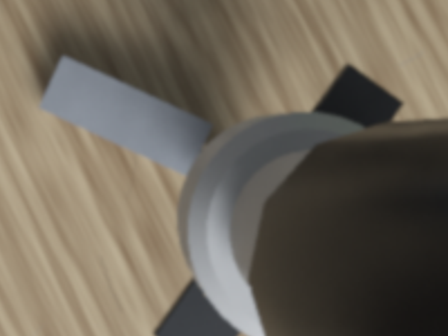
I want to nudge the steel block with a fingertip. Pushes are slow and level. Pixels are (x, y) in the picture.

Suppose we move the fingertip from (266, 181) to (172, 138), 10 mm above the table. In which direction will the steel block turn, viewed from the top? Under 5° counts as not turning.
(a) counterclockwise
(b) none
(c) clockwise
b

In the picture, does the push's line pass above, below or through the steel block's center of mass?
Through it

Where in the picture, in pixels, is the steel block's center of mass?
(124, 116)

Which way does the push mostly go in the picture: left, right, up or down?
left
